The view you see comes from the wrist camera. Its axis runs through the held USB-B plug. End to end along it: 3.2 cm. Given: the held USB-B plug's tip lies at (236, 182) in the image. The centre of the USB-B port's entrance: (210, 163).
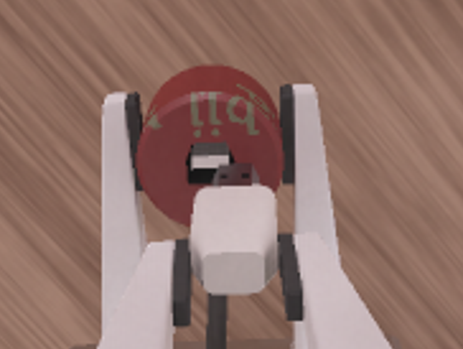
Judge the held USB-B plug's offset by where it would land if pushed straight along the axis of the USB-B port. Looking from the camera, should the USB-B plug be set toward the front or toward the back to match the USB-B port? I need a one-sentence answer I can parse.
It should be set toward the front.
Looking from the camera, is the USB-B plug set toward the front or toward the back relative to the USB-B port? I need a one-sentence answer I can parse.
It is set toward the back.
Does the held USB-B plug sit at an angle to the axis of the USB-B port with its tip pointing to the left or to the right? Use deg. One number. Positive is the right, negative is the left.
0
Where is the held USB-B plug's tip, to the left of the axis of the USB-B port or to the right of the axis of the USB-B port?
right
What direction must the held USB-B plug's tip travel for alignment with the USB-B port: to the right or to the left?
left
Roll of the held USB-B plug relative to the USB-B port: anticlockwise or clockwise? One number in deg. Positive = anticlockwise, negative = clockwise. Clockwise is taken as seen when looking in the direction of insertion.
0
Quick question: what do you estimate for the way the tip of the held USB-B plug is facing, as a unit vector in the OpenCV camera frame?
[0.05, -0.50, 0.87]
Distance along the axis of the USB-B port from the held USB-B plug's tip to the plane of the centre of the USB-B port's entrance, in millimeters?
0 mm
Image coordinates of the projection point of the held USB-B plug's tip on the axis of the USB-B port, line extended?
(210, 164)
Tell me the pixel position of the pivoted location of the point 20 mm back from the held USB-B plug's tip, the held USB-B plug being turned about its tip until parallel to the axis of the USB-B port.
(235, 234)
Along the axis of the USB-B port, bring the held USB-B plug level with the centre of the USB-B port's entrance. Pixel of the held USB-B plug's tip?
(236, 182)
